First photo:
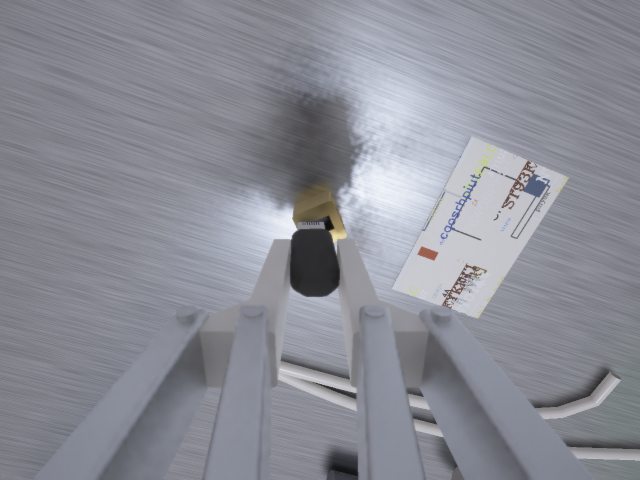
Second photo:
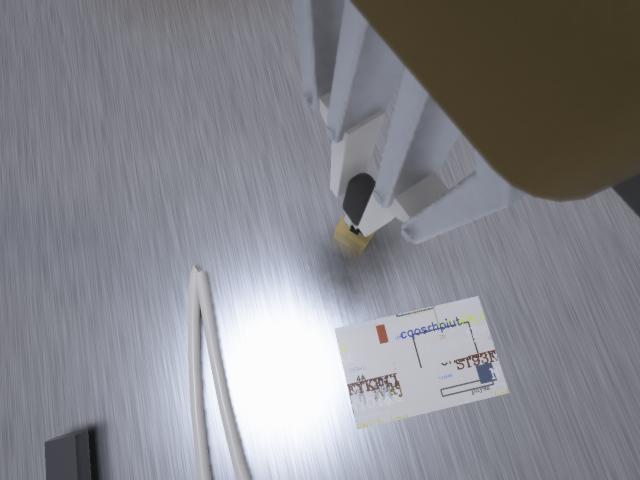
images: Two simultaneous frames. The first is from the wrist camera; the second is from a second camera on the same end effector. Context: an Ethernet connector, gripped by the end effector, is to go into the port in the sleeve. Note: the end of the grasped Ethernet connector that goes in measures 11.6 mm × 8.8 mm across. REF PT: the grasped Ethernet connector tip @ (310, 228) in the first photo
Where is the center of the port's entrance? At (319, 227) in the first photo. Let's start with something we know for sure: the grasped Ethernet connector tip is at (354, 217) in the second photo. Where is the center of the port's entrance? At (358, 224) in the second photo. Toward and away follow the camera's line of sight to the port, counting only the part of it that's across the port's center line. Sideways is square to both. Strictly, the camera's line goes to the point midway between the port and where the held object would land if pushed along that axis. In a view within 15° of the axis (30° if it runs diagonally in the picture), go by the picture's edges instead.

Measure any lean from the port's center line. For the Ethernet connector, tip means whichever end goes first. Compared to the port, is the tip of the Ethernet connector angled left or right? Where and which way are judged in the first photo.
Left.
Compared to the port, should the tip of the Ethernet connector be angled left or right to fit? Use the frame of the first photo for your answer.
Right.
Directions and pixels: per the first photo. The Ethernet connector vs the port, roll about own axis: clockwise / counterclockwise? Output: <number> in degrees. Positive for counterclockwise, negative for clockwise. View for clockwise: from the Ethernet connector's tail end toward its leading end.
-24
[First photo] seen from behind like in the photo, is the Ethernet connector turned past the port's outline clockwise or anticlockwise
clockwise
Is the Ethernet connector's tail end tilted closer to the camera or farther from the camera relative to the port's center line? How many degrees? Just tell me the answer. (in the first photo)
farther, 1 deg
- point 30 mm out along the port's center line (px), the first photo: (321, 253)
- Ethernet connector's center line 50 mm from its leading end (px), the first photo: (315, 284)
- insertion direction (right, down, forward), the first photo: [-0.01, -0.37, 0.93]
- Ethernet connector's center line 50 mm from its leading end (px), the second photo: (367, 187)
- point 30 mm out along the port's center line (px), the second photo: (366, 207)
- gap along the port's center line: 2 mm
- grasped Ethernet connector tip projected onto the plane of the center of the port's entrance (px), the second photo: (354, 218)
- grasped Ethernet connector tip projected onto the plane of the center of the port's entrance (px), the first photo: (310, 227)
